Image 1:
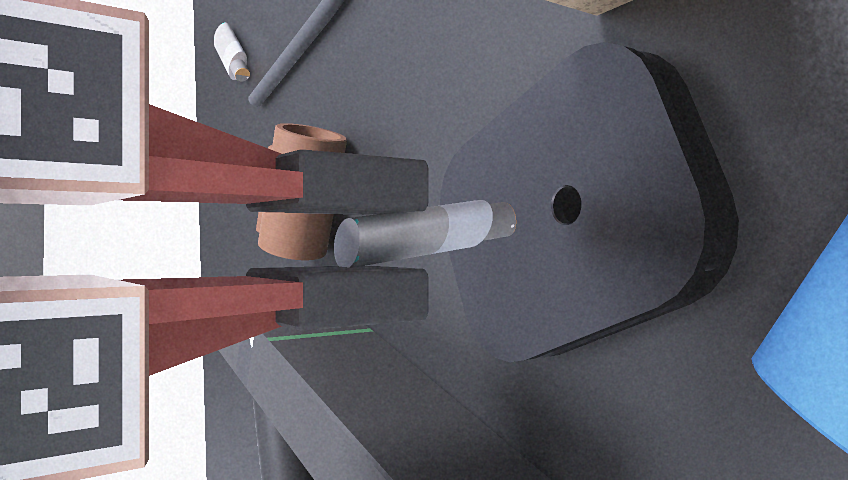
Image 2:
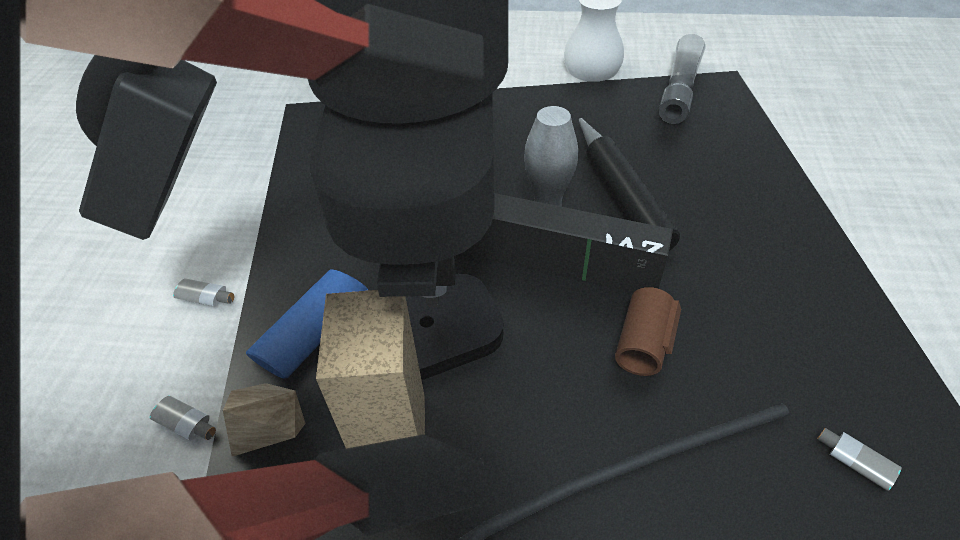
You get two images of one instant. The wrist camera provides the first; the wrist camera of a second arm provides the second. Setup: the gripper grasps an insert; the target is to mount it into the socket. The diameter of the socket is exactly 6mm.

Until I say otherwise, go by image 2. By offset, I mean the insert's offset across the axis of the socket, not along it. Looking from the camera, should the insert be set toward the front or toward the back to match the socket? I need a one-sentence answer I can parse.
It should be set toward the front.
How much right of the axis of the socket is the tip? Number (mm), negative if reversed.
3
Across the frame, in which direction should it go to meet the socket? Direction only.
left
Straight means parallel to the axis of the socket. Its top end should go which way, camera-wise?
Toward the camera.
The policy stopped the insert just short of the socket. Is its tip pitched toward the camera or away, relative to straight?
Its tip is pitched toward the camera.
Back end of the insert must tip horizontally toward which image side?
Left
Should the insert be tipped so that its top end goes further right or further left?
left
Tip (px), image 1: (506, 219)
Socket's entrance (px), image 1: (565, 205)
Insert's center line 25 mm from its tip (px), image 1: (357, 242)
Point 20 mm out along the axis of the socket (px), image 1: (470, 200)
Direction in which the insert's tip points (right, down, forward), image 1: [0.88, -0.14, 0.45]
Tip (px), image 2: (432, 302)
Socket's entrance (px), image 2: (426, 321)
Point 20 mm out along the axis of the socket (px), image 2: (422, 292)
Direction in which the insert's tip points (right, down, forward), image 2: [-0.13, 0.76, 0.64]
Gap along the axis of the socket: 10 mm
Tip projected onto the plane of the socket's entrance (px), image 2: (434, 317)
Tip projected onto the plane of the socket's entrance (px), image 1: (551, 220)
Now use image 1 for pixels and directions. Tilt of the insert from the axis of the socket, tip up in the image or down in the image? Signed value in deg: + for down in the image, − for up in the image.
-9
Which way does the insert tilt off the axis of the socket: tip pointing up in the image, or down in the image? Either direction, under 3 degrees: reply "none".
Up
